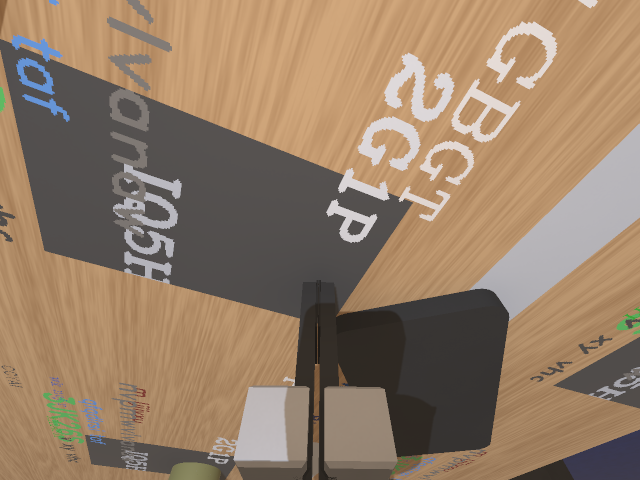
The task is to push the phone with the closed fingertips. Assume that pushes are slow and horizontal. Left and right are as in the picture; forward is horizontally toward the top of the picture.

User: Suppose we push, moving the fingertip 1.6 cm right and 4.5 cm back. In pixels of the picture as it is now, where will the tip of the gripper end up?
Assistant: (348, 360)

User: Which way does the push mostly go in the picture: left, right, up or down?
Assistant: down

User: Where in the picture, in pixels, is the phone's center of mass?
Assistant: (424, 396)

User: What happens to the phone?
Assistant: It slides, and turns counterclockwise by about 10° (seen from above).
